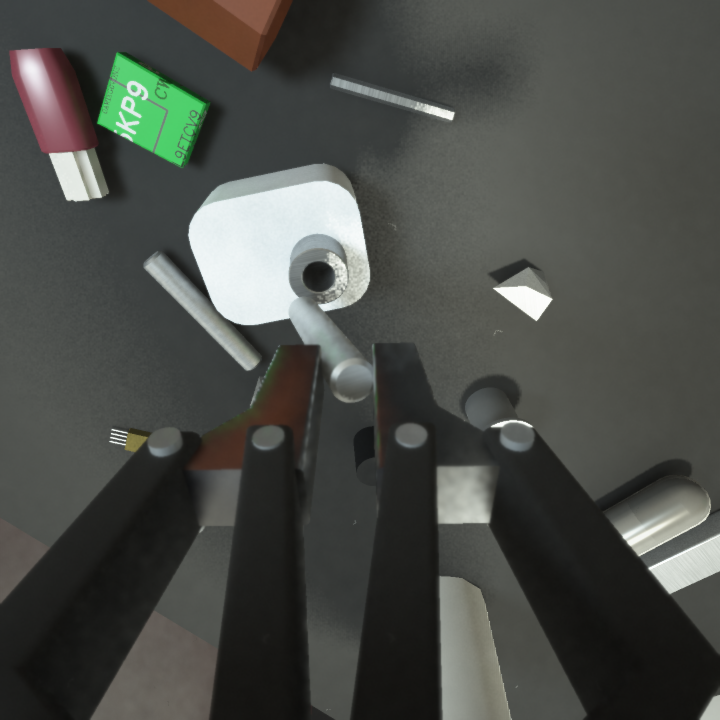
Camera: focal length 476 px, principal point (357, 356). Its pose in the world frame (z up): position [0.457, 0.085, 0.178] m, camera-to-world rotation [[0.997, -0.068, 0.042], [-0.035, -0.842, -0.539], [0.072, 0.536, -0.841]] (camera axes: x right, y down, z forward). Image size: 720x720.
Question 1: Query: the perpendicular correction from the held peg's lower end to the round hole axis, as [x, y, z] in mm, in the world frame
[5.3, 7.3, 0.0]
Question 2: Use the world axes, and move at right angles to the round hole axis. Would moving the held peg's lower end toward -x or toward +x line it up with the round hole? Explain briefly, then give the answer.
Move to the right ≈ 4.5 mm, along [0.99, -0.11, 0.00]
Move away from the viewer ≈ -7.8 mm, along [-0.11, -0.99, 0.00]
x: 4.5 × 0.99 + -7.8 × -0.11 = 5.3 mm
So: +x
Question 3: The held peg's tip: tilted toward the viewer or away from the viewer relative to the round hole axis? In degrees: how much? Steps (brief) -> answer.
Tip at (303, 310)
50 mm back along its center line: (343, 367)
If it were straight, that would be at (297, 417)
The difference has a component of 44.5 px toward the viewer
At about 3.83 px/mm, that's 44.5 / 3.83 = 11.6 mm
Its tail end leans asin(11.6 / 50) = 13° that way, so its tip points away from the viewer
So: Away, 13°
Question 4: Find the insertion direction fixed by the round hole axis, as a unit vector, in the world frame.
[0.00, 0.00, -1.00]
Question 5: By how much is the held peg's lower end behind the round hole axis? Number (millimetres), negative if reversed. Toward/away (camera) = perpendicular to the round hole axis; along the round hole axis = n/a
7.8
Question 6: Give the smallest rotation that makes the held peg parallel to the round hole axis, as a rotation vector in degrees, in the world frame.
[12, -12, 0]
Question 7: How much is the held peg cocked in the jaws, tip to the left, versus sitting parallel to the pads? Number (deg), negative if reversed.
16
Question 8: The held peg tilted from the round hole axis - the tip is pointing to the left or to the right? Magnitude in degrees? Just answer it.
Left, 11°
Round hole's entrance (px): (318, 277)
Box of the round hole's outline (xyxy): [302, 262, 335, 292]
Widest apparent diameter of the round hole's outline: 33 px
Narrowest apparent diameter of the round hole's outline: 30 px
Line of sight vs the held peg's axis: 17°
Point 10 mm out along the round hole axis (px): (318, 291)
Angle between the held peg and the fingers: 21°
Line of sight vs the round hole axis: 23°
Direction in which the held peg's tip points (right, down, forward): [-0.27, -0.32, 0.91]
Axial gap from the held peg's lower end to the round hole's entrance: 7.5 mm
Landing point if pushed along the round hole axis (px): (303, 300)
